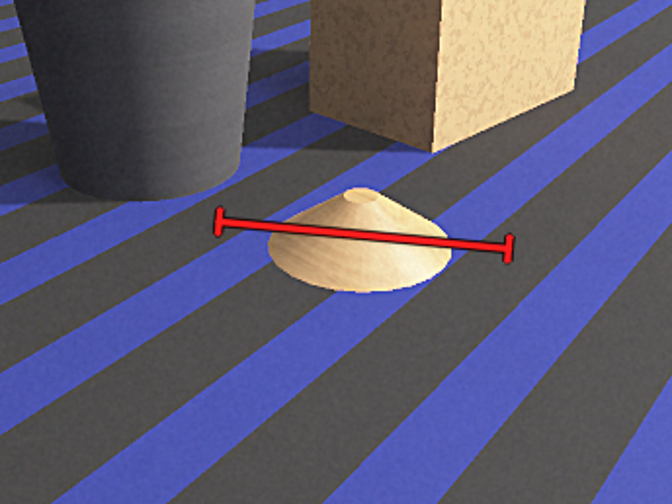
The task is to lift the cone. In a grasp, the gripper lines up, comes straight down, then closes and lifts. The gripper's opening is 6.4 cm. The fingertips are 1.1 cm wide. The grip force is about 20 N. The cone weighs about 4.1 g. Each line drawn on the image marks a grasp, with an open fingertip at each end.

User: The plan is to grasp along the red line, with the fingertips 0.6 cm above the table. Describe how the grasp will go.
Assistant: It slips out of the fingers as they lift.
